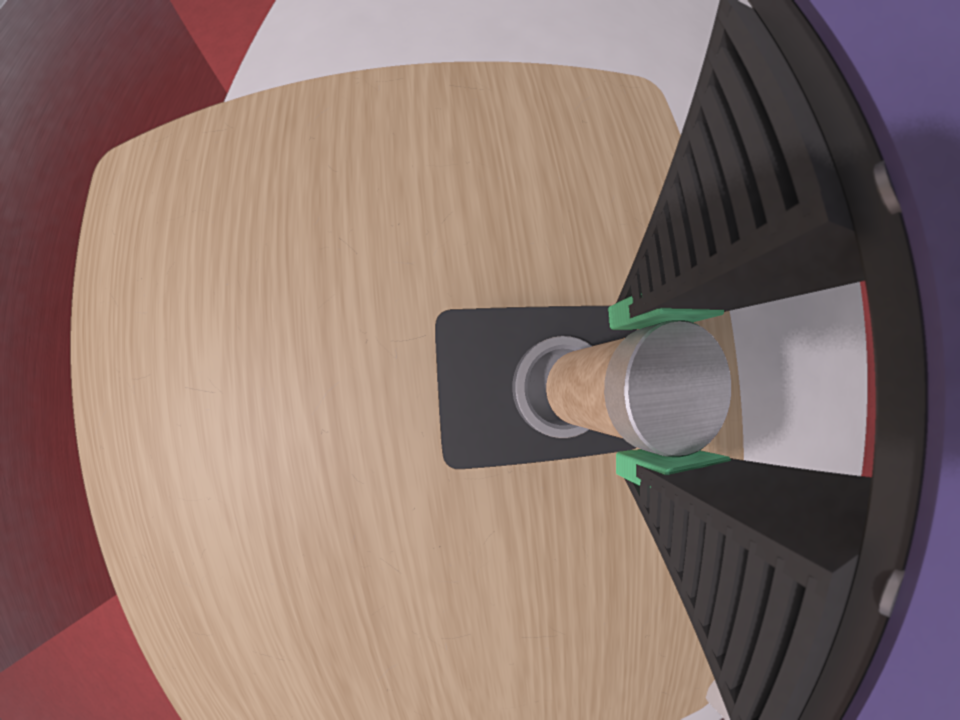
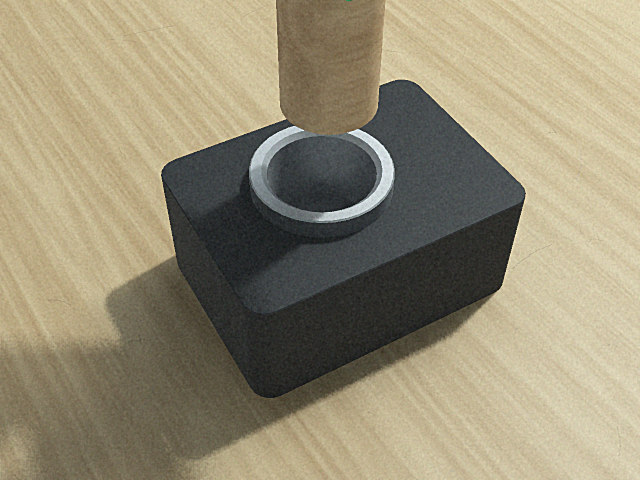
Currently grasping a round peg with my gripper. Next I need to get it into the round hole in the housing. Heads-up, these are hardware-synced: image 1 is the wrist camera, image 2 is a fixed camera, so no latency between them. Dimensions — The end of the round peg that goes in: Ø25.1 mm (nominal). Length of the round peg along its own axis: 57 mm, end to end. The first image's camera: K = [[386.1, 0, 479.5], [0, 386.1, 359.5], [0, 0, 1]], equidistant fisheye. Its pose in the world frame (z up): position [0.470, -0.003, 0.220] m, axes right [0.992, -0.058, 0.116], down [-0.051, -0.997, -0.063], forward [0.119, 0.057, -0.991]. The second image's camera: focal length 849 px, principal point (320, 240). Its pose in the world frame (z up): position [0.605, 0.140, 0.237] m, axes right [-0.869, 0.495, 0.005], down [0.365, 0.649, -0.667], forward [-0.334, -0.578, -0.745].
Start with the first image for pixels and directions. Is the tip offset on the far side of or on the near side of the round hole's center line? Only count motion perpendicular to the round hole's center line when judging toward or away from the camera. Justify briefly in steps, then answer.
The first image: tip at (582, 387), round hole at (565, 387)
The second image: tip at (328, 102), round hole at (321, 168)
Let g be the gap along the axis, d the offset away from the first image's camera, and s the offset downward in the first image
s ≈ 0.2 mm
In the first image it looks 5.6 mm out along the axis: 0.33 g + 0.94 d = 5.6
In the second image it looks 16.9 mm out along the axis: 0.73 g - 0.29 d + 0.62 s = 16.9
Solving: g = 22.2 mm, d = -1.9 mm
Final answer: Near side
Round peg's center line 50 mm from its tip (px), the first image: (666, 388)
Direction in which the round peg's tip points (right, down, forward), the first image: [-0.12, 0.06, 0.99]
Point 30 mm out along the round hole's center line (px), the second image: (322, 80)
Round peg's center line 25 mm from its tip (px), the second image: (330, 17)
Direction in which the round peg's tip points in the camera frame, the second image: [-0.01, 0.67, 0.74]
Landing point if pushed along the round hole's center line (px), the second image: (327, 166)
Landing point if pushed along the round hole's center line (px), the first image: (561, 387)
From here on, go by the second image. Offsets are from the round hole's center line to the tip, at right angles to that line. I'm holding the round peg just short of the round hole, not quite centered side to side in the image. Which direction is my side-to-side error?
Rightward.
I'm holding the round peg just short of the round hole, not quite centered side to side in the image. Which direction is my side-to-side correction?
Leftward.
